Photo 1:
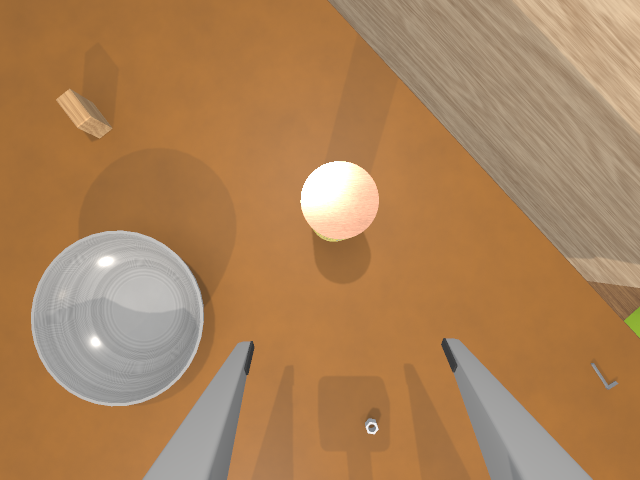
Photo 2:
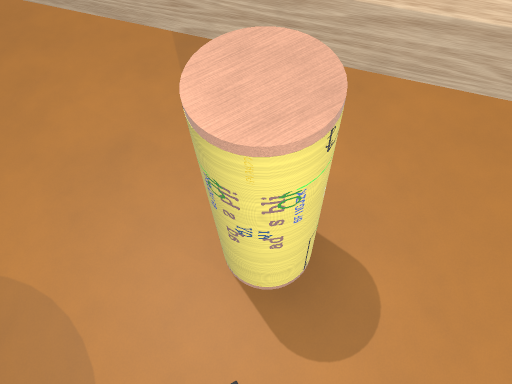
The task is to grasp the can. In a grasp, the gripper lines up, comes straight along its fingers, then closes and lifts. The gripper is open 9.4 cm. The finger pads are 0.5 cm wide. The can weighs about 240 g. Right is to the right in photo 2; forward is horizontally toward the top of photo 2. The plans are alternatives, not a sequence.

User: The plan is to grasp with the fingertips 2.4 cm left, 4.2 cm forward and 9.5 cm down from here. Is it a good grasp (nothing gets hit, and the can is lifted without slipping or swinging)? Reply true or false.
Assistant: false

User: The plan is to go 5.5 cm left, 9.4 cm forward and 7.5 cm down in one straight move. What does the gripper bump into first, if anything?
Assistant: Nothing

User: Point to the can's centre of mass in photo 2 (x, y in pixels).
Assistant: (265, 189)
